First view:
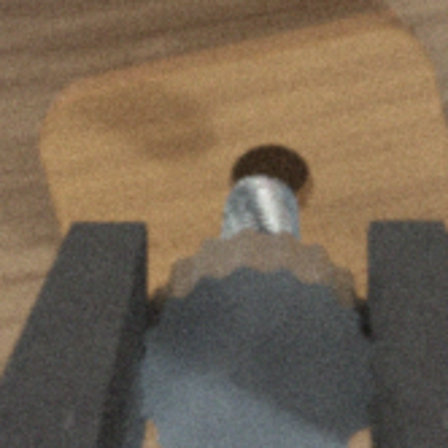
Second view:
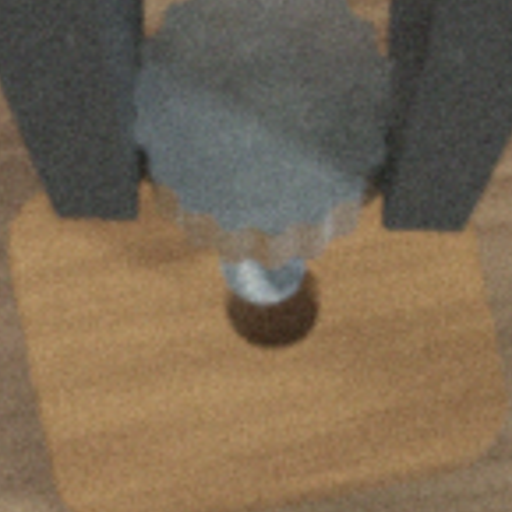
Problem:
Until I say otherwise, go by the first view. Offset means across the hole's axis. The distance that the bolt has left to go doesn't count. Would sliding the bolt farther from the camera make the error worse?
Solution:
No

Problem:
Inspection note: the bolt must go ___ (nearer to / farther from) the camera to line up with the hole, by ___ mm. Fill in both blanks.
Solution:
Farther from, 0.7 mm

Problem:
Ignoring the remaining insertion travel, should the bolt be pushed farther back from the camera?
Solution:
Yes.

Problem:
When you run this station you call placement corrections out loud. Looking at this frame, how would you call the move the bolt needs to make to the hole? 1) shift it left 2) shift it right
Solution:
2

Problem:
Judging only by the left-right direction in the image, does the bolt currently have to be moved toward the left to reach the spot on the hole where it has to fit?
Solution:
No

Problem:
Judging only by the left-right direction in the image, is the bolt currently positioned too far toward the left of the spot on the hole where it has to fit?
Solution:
Yes
